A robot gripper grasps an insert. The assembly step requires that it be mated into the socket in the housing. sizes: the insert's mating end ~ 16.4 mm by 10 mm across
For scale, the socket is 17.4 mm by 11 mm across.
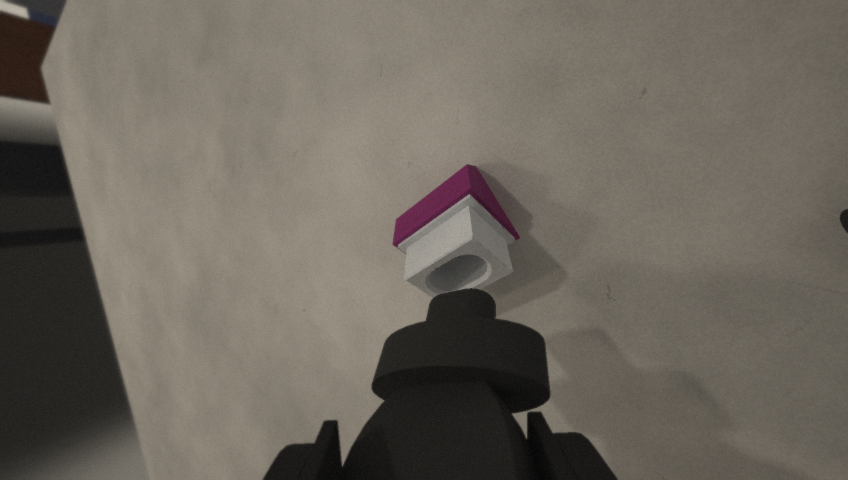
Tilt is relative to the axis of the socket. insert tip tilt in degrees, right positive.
9
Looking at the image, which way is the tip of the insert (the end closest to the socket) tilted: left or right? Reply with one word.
right
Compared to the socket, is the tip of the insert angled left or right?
Right.
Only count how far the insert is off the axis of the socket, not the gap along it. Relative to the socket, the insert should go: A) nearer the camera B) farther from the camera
B
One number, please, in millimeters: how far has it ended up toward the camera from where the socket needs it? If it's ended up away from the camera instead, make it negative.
+2.8 mm
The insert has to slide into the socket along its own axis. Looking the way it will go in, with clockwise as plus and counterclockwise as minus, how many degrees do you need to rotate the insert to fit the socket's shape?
-13°
